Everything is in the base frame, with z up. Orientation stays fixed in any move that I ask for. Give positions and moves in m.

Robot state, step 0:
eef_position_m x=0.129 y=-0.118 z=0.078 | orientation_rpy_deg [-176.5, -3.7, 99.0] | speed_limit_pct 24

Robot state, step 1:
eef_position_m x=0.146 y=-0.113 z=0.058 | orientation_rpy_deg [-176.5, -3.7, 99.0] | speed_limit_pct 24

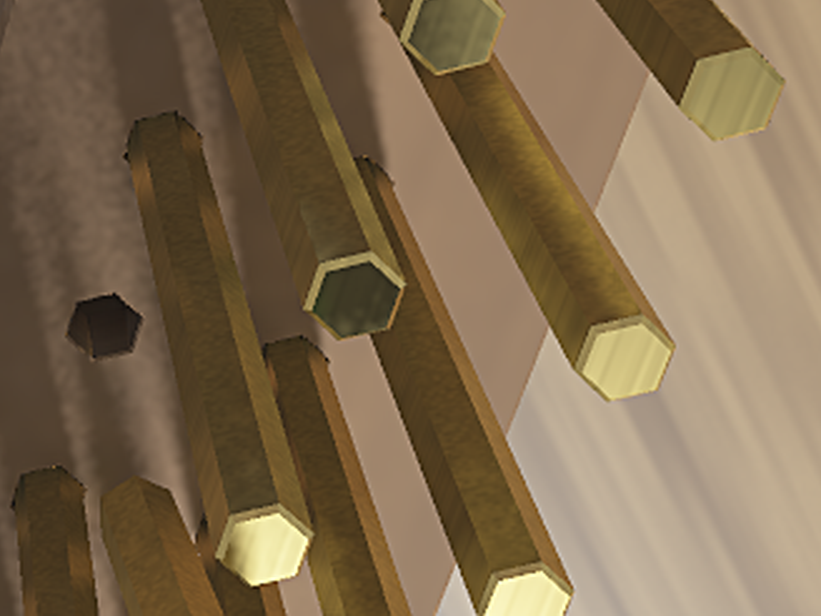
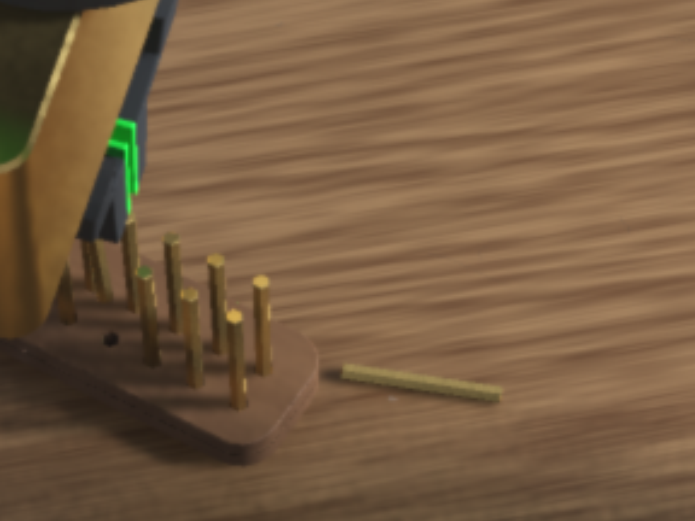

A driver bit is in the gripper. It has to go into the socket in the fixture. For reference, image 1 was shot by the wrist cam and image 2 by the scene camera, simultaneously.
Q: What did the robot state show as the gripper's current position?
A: x=0.146 y=-0.113 z=0.058
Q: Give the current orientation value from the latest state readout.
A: [-176.5, -3.7, 99.0]
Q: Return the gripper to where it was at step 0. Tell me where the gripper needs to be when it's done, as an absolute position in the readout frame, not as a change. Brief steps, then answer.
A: Now at x=0.146 y=-0.113 z=0.058
Move by x=-0.017 y=-0.005 z=0.020
x: 0.146 - 0.017 = 0.129
y: -0.113 - 0.005 = -0.118
z: 0.058 + 0.020 = 0.078
Final answer: x=0.129 y=-0.118 z=0.078
